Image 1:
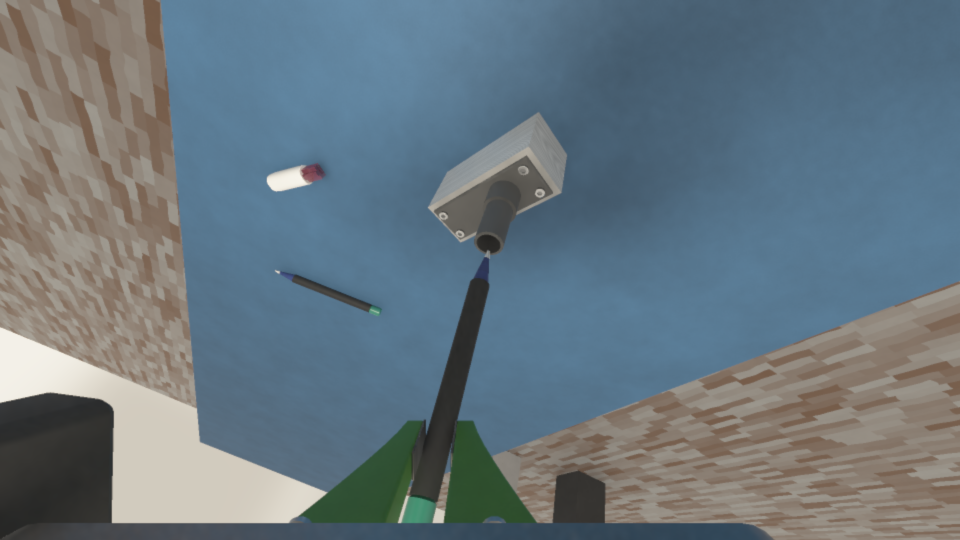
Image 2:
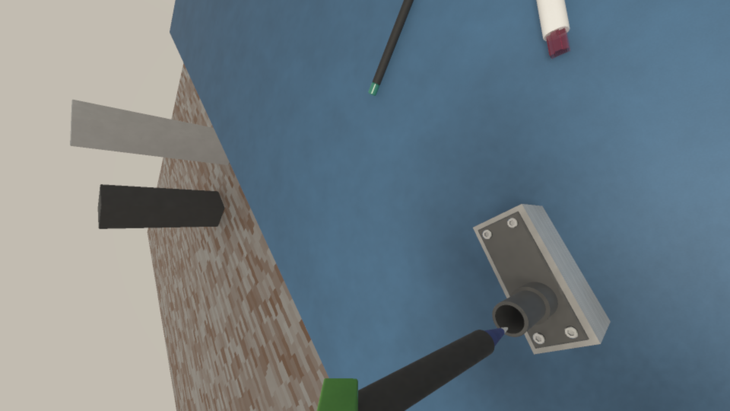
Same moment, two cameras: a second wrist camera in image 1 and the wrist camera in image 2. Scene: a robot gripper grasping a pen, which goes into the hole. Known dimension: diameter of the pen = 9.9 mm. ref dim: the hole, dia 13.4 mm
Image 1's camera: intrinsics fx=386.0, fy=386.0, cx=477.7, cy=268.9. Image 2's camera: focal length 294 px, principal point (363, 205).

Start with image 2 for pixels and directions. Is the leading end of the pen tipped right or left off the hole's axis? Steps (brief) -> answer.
Leading end at (506, 328)
50 mm back along its center line: (444, 364)
If it were straight, that would be at (453, 367)
The difference has a component of 10.7 px left
At about 2.85 px/mm, that's 10.7 / 2.85 = 3.8 mm
Its rear end leans asin(3.8 / 50) = 4° that way, so its leading end points right
Answer: right

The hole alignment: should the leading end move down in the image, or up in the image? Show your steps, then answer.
Leading end at (506, 328), hole at (509, 319)
Gap along the axis ≈ 7.4 mm
Pushed straight in, it lands at (512, 324)
Its miss has a component of 4.2 px down in the image
Scale that way ≈ 2.12 px/mm
Offset = 4.2 / 2.12 = 2.0 mm
Answer: up
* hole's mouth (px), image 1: (488, 244)
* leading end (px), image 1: (488, 251)
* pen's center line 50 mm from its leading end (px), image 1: (467, 331)
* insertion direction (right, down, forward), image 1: [0.23, -0.69, 0.68]
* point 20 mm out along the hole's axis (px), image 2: (492, 330)
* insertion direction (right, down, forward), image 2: [0.71, 0.03, 0.71]
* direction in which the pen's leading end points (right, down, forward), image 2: [0.76, 0.02, 0.65]
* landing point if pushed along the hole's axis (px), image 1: (491, 242)

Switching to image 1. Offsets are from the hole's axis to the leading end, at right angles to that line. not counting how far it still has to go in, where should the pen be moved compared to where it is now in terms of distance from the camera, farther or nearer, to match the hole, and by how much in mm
farther, 2.1 mm

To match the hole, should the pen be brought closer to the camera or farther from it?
Farther
